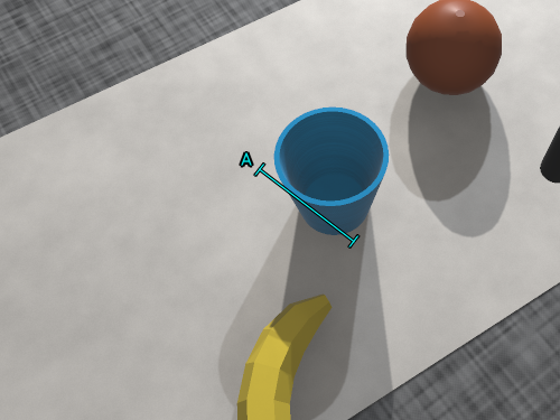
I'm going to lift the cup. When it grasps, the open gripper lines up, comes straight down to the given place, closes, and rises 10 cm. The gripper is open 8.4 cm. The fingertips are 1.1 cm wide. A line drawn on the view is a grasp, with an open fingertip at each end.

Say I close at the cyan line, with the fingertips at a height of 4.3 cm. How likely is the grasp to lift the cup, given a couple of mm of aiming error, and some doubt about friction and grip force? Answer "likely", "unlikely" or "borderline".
unlikely
